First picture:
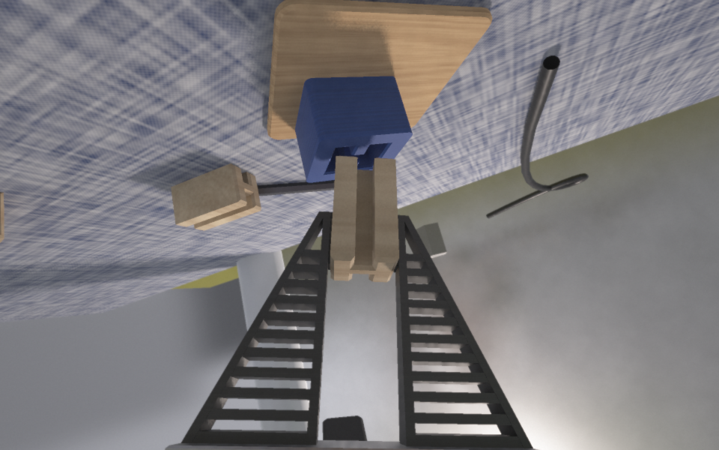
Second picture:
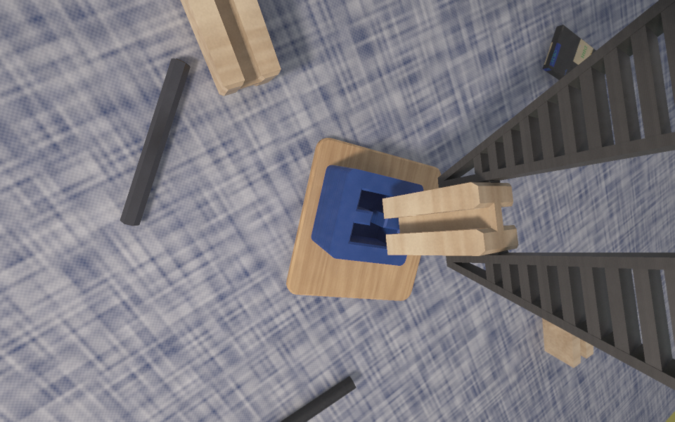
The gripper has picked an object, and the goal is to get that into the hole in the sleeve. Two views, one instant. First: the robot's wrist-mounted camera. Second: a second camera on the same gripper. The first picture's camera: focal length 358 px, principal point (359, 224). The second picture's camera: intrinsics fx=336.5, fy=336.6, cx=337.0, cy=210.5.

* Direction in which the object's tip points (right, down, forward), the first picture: [0.02, -0.89, 0.46]
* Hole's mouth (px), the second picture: (379, 220)
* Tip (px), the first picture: (363, 172)
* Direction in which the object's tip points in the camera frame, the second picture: [-0.57, 0.10, 0.81]
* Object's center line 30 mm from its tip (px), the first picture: (362, 247)
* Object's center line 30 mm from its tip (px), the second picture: (472, 219)
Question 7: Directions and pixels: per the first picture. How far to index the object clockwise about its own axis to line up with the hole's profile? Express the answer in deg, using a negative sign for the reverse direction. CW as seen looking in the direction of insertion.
11
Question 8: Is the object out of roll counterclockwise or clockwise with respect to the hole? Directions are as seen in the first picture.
Counterclockwise
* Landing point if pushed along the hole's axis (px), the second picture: (391, 220)
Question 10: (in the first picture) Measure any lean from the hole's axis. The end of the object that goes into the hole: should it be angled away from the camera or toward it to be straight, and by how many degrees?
Toward the camera, 15°
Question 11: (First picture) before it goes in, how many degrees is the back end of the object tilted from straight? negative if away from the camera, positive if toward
+15°
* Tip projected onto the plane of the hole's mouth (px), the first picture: (358, 152)
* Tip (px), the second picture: (402, 225)
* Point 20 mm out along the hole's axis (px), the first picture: (369, 207)
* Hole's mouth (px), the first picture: (356, 159)
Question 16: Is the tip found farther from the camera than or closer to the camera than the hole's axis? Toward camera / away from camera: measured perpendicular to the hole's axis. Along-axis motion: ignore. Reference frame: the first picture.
Closer
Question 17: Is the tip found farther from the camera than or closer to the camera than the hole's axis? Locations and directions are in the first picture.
Closer
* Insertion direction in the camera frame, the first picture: [-0.24, -0.94, 0.23]
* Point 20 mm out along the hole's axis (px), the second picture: (408, 232)
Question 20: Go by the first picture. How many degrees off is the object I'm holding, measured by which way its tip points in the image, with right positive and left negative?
13°
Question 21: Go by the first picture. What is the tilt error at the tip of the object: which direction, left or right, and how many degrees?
Right, 13°
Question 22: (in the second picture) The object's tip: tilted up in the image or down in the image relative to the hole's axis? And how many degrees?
Down, 19°
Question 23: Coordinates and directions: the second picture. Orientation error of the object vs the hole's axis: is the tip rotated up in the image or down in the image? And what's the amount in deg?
Down, 19°
